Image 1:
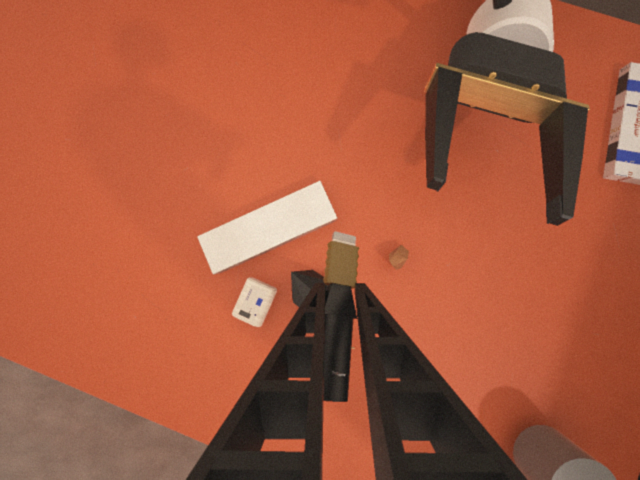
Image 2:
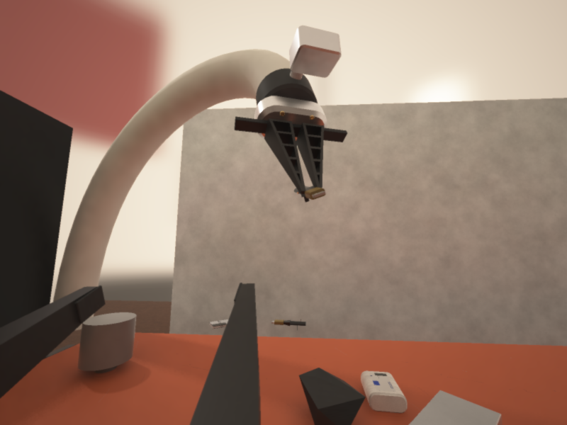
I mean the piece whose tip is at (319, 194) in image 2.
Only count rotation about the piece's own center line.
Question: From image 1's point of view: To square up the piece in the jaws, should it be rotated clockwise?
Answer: No
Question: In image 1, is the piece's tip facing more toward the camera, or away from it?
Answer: Away
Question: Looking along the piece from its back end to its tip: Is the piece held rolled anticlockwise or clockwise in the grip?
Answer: Clockwise
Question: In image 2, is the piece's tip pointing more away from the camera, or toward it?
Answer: Toward
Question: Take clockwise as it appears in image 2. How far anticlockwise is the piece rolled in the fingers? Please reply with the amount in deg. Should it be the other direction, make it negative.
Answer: 21
